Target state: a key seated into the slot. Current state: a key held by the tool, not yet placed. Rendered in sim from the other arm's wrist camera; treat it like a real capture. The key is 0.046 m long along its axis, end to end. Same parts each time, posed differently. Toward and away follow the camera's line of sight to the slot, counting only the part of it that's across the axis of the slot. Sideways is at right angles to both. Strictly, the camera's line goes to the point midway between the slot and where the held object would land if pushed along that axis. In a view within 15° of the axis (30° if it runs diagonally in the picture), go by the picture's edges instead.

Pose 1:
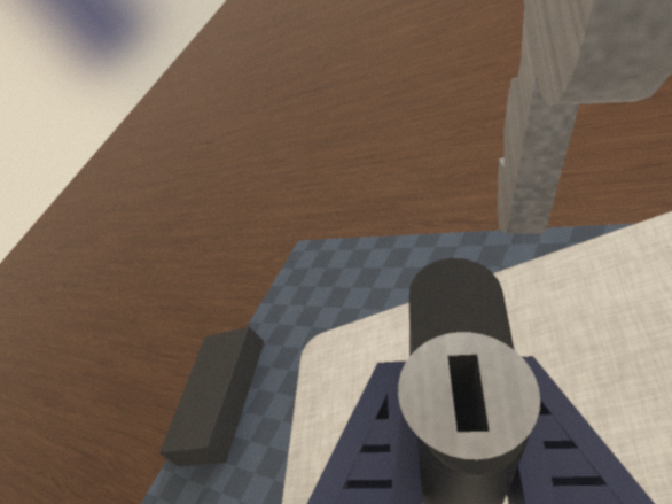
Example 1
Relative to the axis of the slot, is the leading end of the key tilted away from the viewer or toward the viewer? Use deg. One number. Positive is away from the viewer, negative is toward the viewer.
0
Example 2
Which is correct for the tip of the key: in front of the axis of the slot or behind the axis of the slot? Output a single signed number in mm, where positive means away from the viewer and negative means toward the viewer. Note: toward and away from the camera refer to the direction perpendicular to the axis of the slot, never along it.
7.1
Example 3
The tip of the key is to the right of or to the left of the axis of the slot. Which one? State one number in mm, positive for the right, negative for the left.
1.5
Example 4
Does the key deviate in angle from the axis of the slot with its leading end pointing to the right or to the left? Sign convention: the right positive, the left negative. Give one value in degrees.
0
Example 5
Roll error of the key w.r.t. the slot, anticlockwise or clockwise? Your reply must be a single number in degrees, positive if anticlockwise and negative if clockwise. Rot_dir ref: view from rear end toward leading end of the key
-5

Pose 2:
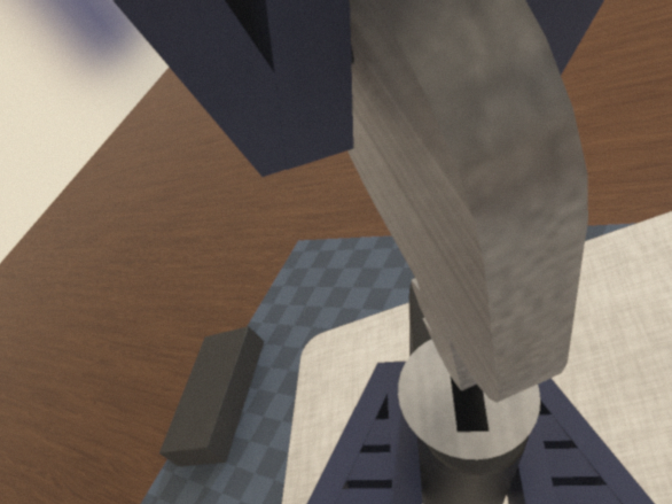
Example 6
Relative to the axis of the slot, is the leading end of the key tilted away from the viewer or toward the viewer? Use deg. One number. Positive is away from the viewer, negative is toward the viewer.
7
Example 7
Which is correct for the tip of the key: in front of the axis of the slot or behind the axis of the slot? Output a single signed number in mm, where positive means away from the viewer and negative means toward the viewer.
0.4
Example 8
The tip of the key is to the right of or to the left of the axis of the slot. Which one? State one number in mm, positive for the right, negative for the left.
-1.4
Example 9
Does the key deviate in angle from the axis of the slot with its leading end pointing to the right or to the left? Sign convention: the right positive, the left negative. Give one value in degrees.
7
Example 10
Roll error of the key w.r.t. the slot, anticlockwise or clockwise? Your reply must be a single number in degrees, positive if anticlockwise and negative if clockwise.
20

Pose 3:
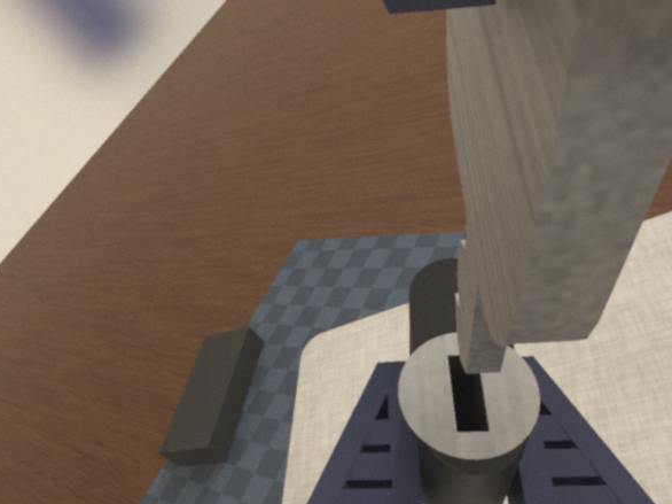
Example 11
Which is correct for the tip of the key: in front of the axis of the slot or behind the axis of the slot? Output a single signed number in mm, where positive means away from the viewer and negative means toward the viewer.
-0.2
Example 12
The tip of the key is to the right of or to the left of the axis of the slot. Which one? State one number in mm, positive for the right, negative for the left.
-0.1
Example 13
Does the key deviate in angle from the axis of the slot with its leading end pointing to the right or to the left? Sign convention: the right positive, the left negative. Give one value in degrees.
0
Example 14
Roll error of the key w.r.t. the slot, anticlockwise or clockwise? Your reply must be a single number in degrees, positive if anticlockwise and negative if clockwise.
0

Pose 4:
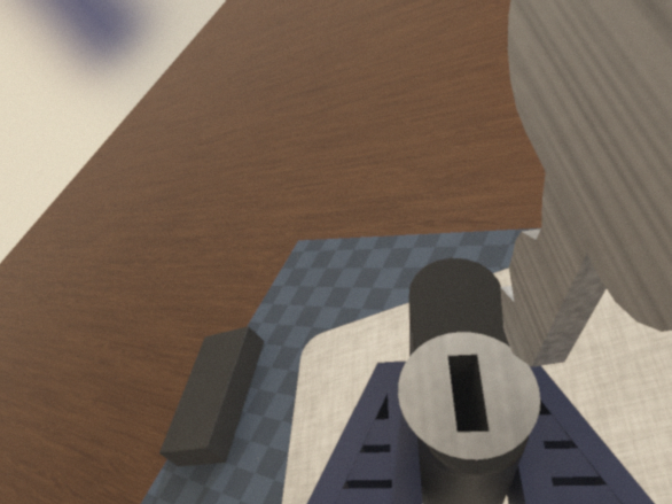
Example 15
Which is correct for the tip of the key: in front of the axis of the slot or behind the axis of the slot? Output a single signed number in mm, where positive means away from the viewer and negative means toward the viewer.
1.6
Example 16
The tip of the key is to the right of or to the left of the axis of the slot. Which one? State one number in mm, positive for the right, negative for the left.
4.0
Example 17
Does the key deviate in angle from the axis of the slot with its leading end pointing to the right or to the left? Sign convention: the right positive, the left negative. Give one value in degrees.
-4
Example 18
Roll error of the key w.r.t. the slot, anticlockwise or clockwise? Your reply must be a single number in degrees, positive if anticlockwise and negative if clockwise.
9

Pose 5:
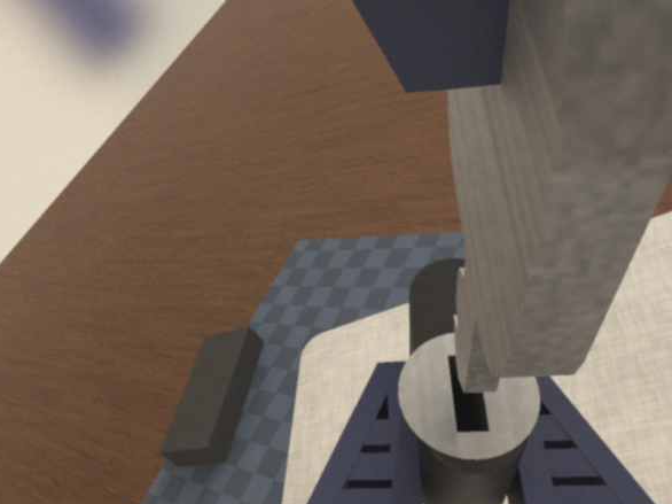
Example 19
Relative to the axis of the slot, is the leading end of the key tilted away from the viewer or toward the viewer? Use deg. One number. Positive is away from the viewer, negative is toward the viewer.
0
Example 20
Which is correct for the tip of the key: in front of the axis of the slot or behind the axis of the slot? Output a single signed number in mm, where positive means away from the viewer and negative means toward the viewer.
0.0
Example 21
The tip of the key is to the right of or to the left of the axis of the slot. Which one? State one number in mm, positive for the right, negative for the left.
0.0
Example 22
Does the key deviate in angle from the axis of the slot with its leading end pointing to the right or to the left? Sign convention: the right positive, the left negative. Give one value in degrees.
0
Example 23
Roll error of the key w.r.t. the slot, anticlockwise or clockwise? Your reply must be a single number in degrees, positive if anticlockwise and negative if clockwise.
0

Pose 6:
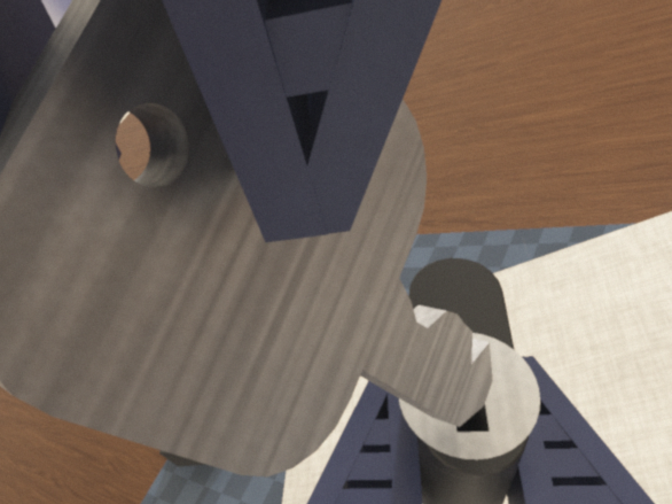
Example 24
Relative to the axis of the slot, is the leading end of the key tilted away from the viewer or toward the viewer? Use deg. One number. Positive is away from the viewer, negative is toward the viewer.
12
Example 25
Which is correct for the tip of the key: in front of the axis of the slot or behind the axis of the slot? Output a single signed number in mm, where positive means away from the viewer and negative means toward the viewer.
-2.3
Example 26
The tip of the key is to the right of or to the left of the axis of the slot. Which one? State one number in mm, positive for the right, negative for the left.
0.7
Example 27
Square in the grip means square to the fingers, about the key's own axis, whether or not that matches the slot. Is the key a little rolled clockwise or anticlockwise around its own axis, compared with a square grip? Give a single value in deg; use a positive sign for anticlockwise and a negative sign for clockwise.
-29
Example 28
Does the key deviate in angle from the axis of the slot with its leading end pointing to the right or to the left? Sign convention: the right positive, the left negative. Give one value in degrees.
27
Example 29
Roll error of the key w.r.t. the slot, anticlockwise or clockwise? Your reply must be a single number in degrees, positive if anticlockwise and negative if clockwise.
-30

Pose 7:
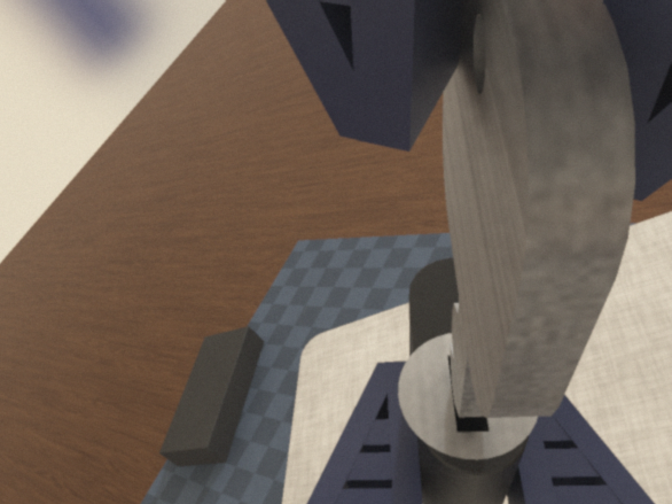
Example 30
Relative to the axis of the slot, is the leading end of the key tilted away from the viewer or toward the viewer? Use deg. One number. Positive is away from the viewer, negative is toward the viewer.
0
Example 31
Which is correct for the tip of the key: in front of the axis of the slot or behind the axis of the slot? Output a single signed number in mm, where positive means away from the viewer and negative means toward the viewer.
0.1
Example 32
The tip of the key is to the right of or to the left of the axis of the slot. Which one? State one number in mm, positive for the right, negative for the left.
-0.1
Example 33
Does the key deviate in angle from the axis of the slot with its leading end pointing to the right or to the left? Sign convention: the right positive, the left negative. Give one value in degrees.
0
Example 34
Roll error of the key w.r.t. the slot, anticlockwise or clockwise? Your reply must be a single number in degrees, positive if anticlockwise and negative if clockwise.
0

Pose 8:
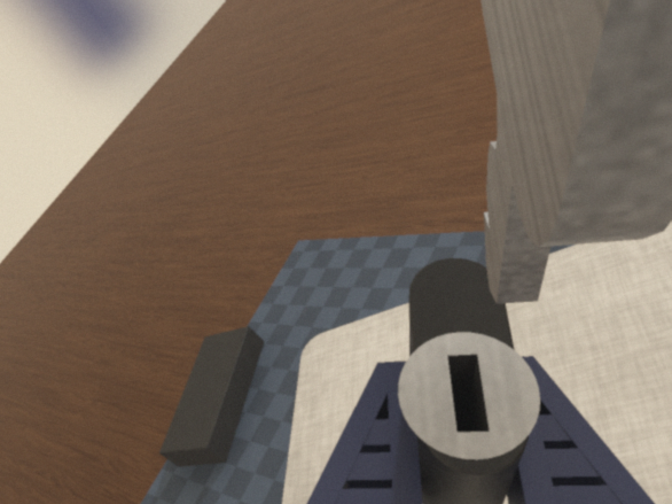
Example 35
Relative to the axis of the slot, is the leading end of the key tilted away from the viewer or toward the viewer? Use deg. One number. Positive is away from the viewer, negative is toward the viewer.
5
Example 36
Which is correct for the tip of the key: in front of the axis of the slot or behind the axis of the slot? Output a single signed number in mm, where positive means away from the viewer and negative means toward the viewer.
0.9
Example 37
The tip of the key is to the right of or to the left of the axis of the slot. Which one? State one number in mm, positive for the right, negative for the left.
1.5
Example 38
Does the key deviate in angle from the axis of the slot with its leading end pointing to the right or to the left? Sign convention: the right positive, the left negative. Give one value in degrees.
2
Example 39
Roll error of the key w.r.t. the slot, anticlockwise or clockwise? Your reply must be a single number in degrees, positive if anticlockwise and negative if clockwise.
-1
